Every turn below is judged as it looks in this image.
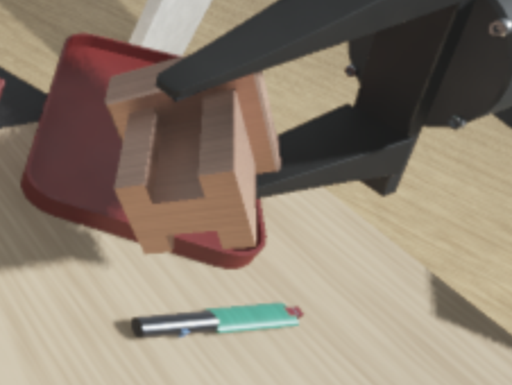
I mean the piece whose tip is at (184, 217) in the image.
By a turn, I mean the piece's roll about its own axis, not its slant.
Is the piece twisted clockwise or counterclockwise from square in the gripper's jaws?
counterclockwise

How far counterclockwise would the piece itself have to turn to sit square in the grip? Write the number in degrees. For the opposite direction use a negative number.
-14.9

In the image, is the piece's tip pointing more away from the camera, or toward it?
toward
